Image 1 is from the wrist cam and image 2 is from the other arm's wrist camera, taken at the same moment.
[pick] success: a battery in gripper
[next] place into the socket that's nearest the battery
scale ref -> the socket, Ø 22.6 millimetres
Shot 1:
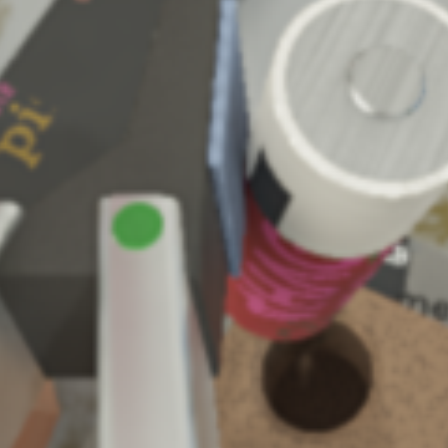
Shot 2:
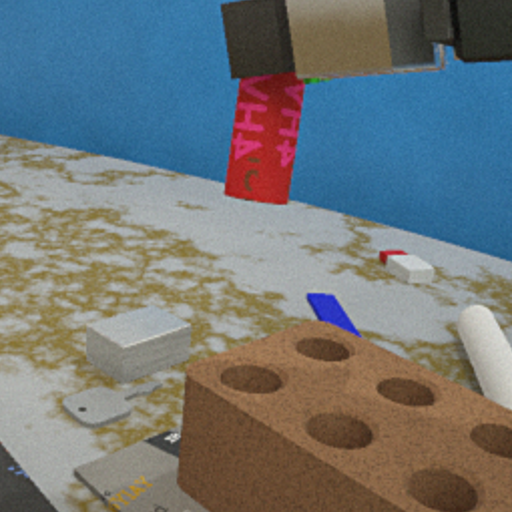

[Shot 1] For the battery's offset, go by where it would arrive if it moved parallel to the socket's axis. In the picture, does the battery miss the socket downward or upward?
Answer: It misses upward in the picture.
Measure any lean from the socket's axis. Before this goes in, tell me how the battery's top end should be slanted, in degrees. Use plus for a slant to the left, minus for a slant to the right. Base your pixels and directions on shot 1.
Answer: +11°
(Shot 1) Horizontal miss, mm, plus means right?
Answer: -3 mm
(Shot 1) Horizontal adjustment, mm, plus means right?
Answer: 3 mm
